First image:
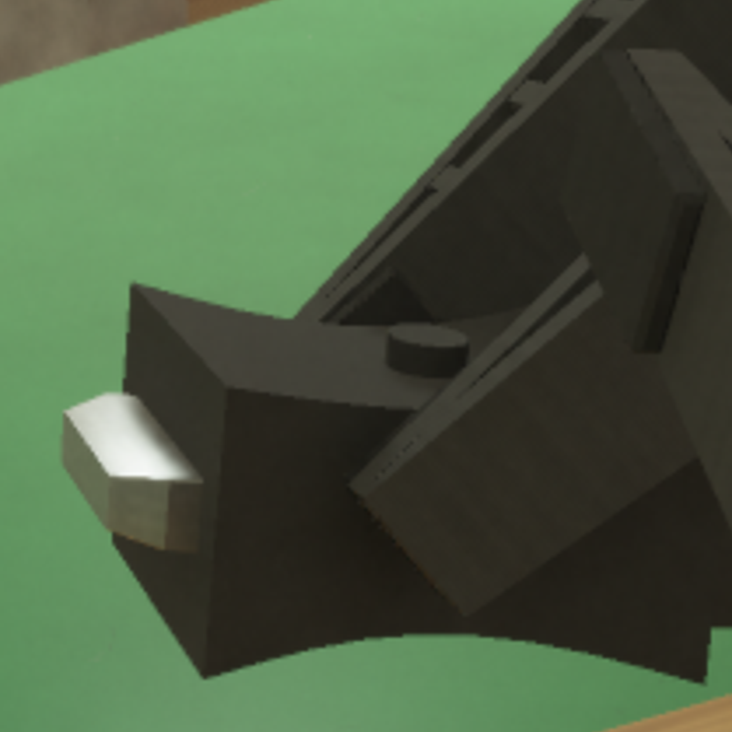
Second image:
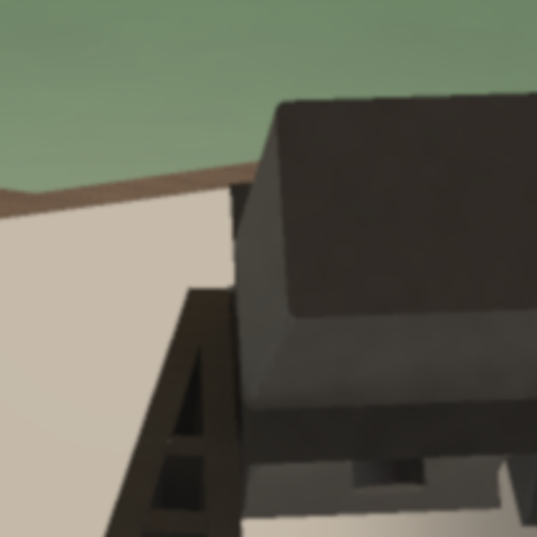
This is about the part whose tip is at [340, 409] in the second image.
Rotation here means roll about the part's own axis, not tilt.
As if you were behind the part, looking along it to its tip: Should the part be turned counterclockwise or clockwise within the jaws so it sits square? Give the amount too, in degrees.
Clockwise, 5.4 degrees
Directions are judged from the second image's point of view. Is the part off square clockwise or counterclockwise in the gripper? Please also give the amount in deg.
Counterclockwise, 5.4 degrees
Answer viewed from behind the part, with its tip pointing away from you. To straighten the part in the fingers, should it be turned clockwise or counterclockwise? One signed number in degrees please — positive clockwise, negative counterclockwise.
5.4
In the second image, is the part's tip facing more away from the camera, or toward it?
Away
